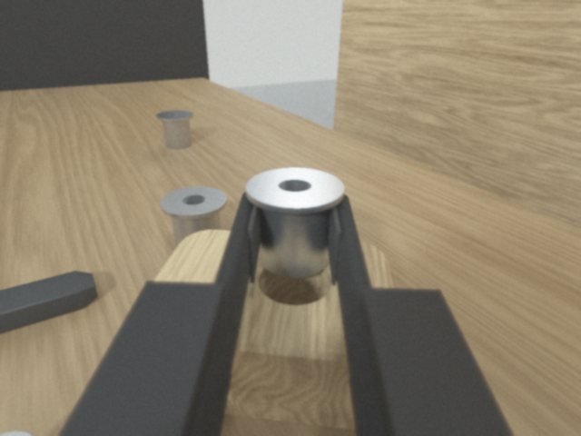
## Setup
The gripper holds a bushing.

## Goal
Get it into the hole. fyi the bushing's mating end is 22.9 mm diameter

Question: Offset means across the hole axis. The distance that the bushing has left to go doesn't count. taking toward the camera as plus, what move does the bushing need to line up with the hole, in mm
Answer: +10.1 mm

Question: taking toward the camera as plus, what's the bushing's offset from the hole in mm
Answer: -10.1 mm

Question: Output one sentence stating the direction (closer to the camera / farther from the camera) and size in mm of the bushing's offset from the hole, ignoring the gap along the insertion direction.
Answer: The bushing is 10.1 mm farther from the camera.
